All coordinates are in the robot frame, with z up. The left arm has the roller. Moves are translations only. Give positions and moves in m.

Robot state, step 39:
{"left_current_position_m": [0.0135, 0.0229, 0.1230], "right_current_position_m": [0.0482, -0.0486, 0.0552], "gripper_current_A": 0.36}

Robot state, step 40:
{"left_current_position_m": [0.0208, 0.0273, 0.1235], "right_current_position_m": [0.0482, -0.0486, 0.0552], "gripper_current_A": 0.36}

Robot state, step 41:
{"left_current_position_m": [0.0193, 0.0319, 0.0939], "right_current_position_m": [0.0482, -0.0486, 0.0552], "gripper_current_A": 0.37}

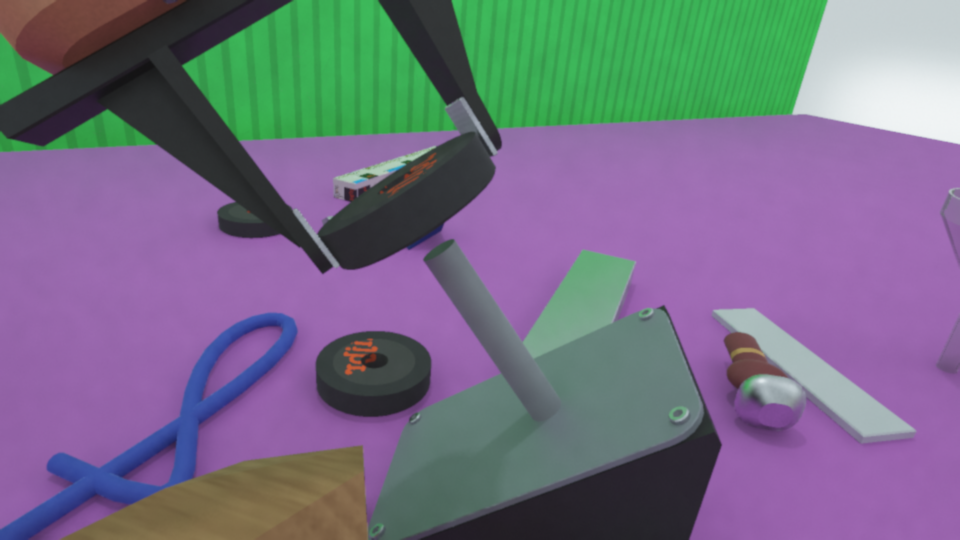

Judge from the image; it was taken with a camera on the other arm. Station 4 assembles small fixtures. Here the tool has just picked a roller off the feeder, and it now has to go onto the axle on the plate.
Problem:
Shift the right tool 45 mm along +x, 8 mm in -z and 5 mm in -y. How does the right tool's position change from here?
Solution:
[0.0450, -0.0050, -0.0080]

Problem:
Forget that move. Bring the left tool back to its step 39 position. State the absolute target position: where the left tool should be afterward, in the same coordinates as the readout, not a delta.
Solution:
[0.0135, 0.0229, 0.1230]
